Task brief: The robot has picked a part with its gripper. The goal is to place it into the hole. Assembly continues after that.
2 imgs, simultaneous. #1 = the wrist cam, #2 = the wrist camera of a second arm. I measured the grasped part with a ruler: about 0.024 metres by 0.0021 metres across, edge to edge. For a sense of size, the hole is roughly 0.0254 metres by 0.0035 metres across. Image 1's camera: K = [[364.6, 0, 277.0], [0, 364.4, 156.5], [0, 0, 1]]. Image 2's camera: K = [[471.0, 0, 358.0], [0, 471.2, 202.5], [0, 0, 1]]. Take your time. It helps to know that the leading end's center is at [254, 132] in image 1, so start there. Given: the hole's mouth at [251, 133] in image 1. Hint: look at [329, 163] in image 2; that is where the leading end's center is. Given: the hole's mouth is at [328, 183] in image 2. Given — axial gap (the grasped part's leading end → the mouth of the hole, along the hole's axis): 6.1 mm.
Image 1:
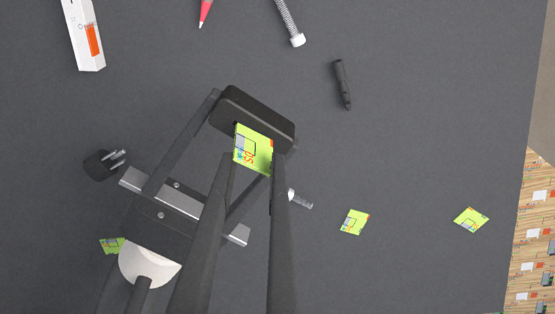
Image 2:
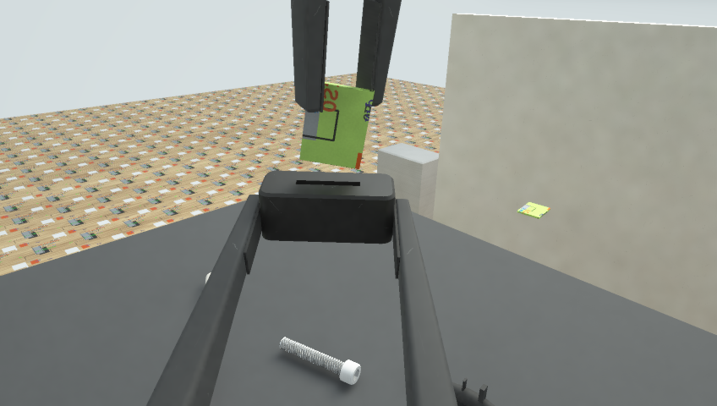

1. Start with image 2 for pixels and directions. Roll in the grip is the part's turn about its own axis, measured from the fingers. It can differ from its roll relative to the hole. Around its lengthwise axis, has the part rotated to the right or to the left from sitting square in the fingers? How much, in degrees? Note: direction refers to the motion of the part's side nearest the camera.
Left, 31.7°

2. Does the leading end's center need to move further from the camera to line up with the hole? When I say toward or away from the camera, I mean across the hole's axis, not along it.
No

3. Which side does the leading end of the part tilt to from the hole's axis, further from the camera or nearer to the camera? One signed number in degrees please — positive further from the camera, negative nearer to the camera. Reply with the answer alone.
+1.4
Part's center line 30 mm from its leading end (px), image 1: [253, 165]
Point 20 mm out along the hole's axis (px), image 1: [246, 150]
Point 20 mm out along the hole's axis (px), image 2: [327, 135]
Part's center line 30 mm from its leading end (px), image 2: [341, 90]
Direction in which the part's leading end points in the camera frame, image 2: [-0.17, 0.85, 0.50]
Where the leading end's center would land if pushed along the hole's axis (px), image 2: [329, 177]
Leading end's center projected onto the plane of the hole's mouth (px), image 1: [255, 127]

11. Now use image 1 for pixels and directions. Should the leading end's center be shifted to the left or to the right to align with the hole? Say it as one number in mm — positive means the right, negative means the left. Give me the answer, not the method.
-2

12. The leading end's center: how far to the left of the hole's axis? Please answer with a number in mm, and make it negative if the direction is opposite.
-2
